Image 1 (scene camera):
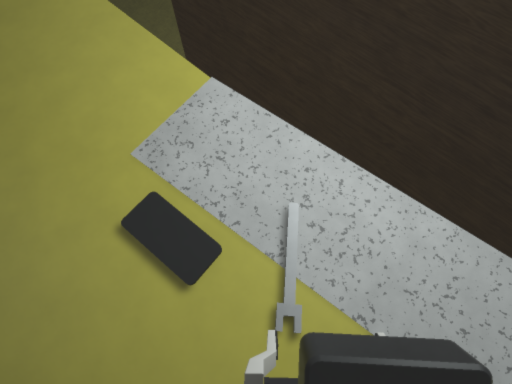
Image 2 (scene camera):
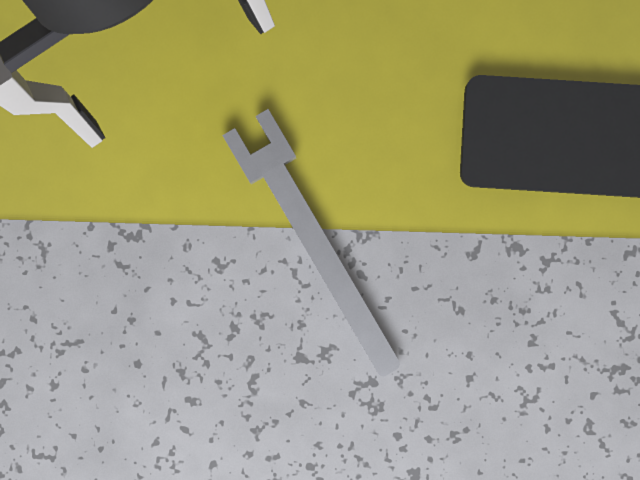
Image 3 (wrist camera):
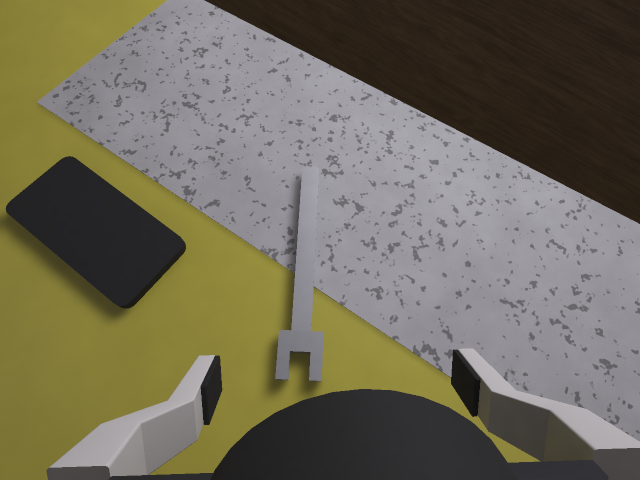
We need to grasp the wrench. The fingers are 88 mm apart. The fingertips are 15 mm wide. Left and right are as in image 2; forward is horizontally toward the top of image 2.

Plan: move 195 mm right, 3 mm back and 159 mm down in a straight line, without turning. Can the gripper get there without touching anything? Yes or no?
No
